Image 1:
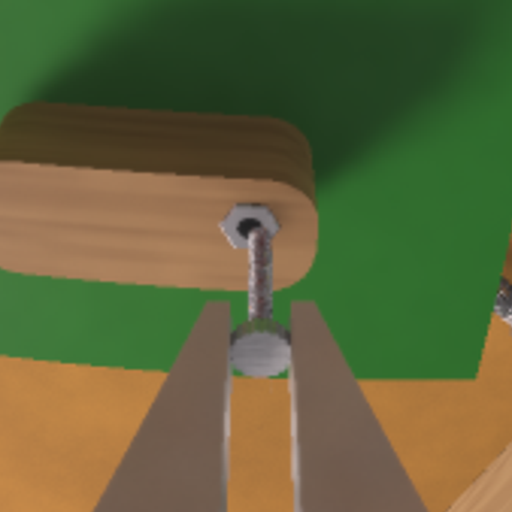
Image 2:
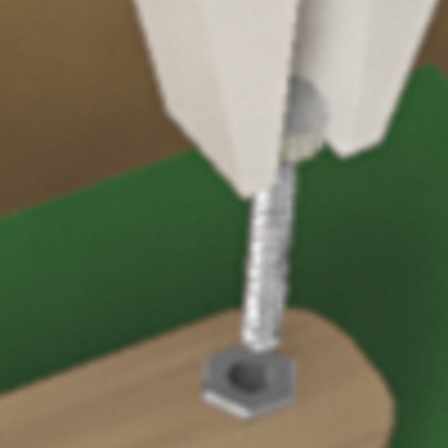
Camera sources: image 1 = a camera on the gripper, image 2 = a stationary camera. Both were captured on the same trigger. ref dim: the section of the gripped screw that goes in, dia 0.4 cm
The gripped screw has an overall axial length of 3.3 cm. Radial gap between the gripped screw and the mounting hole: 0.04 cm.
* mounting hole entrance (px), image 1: [250, 228]
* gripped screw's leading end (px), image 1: [260, 234]
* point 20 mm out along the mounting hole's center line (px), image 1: [248, 293]
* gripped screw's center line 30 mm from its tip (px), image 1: [260, 341]
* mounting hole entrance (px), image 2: [249, 376]
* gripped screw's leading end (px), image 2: [261, 338]
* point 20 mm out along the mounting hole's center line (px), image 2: [260, 242]
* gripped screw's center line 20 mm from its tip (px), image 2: [272, 202]
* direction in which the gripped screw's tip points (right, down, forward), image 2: [-0.01, 0.62, 0.78]
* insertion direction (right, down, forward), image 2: [-0.01, 0.62, 0.78]
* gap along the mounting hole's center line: 0.004 m
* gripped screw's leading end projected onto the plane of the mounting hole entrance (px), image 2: [259, 362]
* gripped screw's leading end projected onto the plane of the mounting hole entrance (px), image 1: [260, 223]
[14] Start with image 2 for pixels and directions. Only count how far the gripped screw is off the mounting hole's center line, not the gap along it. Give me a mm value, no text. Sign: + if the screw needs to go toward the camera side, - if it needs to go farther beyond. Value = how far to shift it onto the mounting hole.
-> 2
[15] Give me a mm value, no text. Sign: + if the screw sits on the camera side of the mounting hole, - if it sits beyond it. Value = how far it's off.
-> -2
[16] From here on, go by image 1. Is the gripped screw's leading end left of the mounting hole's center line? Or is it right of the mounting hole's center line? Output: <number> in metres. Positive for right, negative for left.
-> +0.002
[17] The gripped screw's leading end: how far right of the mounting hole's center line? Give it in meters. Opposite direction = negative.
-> +0.002
